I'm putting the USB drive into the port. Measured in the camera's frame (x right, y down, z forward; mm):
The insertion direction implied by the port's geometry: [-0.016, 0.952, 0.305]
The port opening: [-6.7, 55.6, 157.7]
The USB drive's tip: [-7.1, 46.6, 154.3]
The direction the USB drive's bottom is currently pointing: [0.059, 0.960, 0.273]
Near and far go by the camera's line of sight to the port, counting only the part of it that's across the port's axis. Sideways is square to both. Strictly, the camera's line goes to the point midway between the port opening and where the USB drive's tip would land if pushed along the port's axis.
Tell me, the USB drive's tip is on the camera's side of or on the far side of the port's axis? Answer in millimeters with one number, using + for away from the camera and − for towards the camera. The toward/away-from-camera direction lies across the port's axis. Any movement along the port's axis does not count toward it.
-0.4
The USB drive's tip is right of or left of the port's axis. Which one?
left
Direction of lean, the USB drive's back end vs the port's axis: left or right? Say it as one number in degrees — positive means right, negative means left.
-4
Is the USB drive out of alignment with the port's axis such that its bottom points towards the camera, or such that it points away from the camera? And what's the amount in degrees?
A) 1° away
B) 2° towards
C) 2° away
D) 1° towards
B
